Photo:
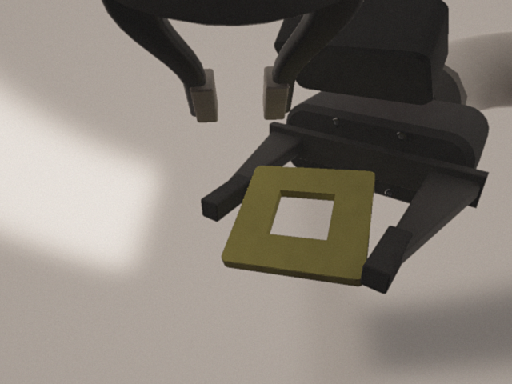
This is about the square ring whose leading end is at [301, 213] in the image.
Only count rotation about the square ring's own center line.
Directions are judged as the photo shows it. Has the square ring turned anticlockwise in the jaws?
yes
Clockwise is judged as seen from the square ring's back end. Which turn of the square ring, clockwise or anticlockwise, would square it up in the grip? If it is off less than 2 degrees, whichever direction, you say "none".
anticlockwise
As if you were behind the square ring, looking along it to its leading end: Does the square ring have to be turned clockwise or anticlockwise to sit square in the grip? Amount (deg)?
17.8 degrees anticlockwise
